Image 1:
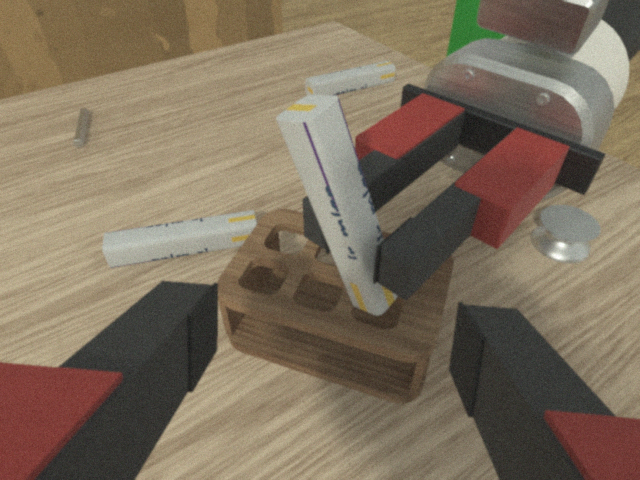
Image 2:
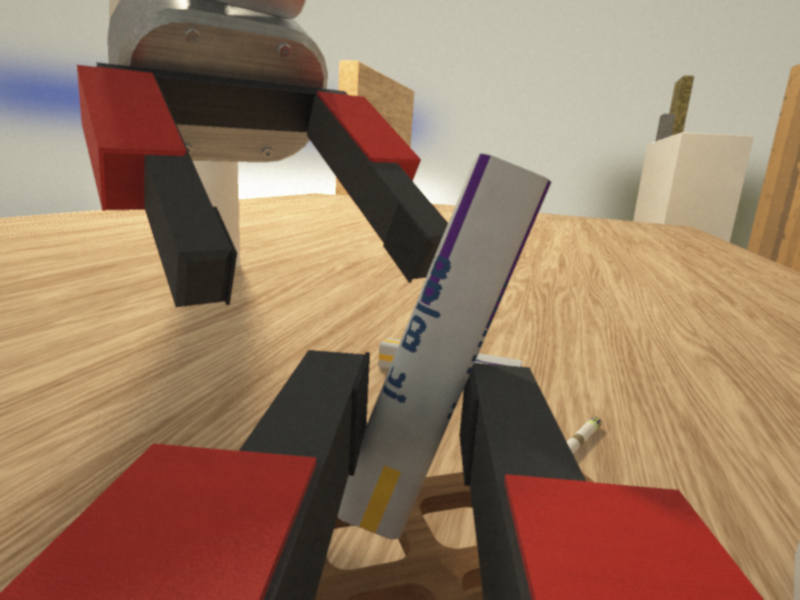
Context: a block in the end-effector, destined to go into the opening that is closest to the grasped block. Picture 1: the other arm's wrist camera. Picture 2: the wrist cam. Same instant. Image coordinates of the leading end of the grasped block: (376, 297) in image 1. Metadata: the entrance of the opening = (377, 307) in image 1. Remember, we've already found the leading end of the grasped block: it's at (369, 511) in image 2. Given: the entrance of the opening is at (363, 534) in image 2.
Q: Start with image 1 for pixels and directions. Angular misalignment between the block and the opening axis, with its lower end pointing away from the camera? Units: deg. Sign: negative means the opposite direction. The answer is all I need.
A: -2
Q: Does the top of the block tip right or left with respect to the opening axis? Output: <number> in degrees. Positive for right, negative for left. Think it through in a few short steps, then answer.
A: Lower end at (376, 297)
50 mm back along its center line: (337, 190)
If it were straight, that would be at (389, 192)
The difference has a component of 52.4 px left
At about 3.18 px/mm, that's 52.4 / 3.18 = 16.5 mm
Its top leans asin(16.5 / 50) = 19° that way, so its lower end points right
Answer: -19
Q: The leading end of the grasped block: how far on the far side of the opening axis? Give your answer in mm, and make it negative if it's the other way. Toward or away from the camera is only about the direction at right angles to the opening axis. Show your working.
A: Image 1: lower end at (376, 297), opening at (377, 307)
Image 2: lower end at (369, 511), opening at (363, 534)
Let g be the gap along the axis, d the offset away from image 1's camera, and s the offset to the right in image 1
s ≈ -1.0 mm
In image 1 it looks 3.7 mm out along the axis: 0.63 g + 0.78 d = 3.7
In image 2 it looks 4.7 mm out along the axis: 0.77 g - 0.57 d - 0.28 s = 4.7
Solving: g = 5.8 mm, d = 0.1 mm
Answer: +0.1
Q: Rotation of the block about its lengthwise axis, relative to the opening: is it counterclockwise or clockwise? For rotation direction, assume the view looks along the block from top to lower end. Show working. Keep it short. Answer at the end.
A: Across its lower end, its midline runs from (364, 310) to (387, 284)
Matched to the opening, that would run from (370, 312) to (381, 283)
So it's rolled about 22° clockwise
Answer: Clockwise
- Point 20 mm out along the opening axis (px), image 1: (382, 272)
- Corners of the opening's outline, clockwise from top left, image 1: (361, 284), (405, 296), (395, 332), (348, 318)
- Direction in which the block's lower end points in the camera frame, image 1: [0.32, 0.75, 0.57]
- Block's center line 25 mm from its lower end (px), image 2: (411, 410)
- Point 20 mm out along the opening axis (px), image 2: (368, 455)
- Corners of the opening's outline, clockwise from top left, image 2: (315, 514), (390, 502), (416, 556), (331, 573)
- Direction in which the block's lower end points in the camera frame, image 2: [-0.37, 0.92, 0.12]
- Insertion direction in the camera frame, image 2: [-0.07, 0.96, 0.26]
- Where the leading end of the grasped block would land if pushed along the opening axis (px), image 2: (368, 533)
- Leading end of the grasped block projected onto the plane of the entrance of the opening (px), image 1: (375, 307)
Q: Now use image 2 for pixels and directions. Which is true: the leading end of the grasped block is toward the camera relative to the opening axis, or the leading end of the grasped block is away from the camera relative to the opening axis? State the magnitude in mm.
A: 0.4 mm away
